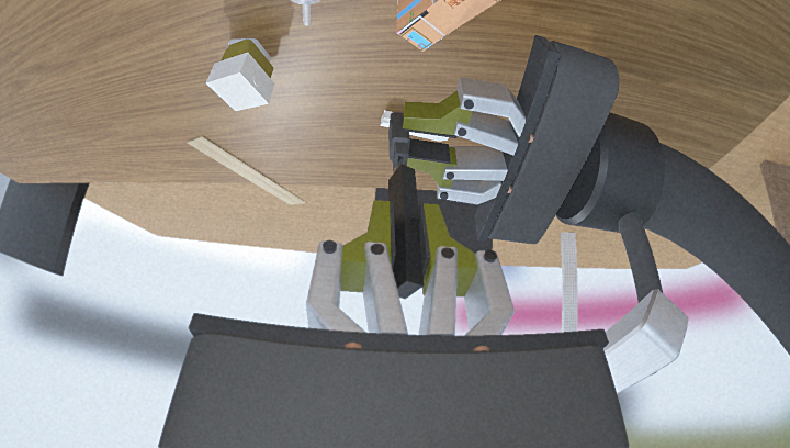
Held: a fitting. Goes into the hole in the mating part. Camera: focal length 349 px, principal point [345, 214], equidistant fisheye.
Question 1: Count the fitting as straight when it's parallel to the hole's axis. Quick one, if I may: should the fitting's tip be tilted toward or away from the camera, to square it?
Away
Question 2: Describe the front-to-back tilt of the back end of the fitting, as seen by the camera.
Leaning away from the camera
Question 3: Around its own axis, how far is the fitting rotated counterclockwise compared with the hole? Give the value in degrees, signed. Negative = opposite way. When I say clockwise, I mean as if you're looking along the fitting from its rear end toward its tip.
-24
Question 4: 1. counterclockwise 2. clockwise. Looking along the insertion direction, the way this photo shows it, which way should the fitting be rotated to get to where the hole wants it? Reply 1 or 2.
1
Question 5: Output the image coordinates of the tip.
[400, 163]
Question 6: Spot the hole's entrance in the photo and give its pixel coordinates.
[400, 163]
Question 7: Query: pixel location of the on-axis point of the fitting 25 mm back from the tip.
[402, 203]
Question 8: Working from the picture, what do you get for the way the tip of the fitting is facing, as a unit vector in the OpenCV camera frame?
[0.07, -0.76, 0.64]
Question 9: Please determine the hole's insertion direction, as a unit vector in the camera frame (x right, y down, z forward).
[0.07, -0.73, 0.68]
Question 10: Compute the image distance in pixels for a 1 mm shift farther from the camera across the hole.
1.7
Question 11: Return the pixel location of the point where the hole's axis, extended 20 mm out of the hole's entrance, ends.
[402, 193]
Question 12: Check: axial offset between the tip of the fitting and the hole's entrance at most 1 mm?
Yes
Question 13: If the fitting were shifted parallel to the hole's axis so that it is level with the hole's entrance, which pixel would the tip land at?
[400, 163]
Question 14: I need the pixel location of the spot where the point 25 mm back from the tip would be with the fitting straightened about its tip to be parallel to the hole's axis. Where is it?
[403, 201]
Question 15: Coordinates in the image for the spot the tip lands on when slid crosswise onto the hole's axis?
[400, 163]
